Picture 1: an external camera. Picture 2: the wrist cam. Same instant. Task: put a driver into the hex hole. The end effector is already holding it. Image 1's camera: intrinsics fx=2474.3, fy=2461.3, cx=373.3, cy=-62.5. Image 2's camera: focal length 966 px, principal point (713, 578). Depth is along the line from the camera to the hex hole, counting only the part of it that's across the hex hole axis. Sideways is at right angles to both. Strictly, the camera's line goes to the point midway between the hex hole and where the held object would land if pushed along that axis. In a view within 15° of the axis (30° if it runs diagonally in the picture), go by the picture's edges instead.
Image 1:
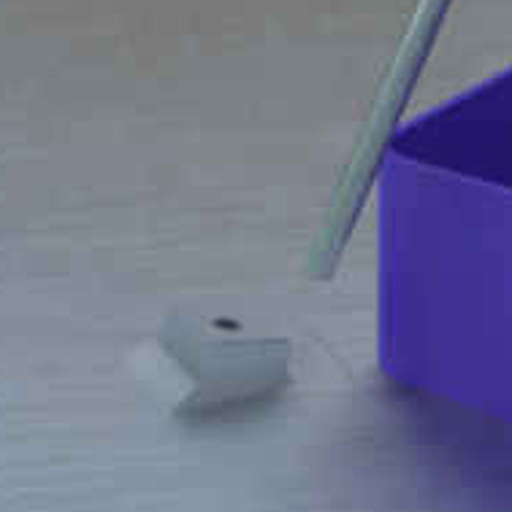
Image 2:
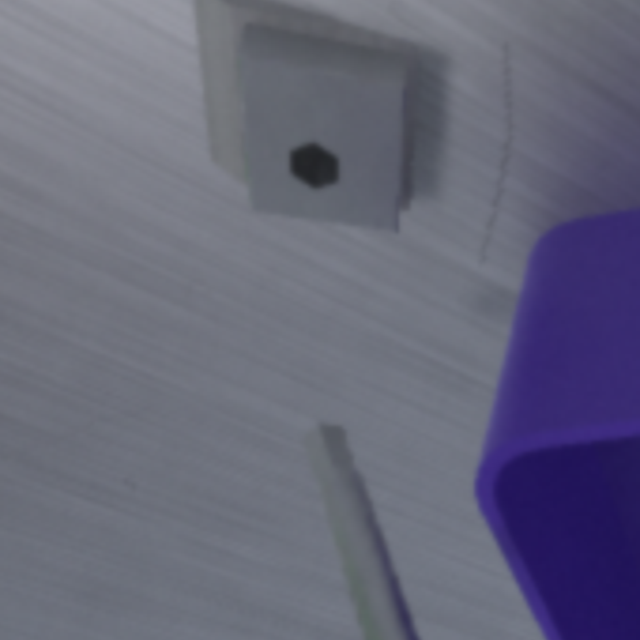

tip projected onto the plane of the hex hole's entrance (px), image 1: (295, 382)

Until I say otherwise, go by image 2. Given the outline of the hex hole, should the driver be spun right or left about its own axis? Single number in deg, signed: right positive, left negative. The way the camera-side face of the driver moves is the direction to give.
+16

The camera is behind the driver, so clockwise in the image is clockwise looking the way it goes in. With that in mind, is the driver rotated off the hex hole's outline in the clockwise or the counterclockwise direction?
It's rotated off in the counterclockwise direction.
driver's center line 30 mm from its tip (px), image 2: (373, 585)
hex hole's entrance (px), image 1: (227, 324)
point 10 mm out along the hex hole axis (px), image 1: (235, 283)
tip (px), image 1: (315, 276)
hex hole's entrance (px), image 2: (314, 166)
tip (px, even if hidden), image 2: (324, 437)
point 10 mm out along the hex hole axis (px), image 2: (310, 204)
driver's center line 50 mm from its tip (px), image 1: (407, 61)

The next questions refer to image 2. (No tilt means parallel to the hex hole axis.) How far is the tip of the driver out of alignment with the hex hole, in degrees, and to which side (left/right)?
15 degrees, left

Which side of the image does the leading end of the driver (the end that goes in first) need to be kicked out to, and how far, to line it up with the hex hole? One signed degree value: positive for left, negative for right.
-15°
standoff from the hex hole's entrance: 24.6 mm

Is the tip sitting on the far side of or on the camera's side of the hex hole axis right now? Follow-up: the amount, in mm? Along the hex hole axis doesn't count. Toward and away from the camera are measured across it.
far side, 30.0 mm

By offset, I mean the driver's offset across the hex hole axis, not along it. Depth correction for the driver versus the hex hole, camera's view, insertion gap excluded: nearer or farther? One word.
nearer
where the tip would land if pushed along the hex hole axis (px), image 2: (332, 336)

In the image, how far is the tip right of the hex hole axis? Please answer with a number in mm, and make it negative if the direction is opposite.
+4.9

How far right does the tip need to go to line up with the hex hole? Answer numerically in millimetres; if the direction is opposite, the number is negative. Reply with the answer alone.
-4.9
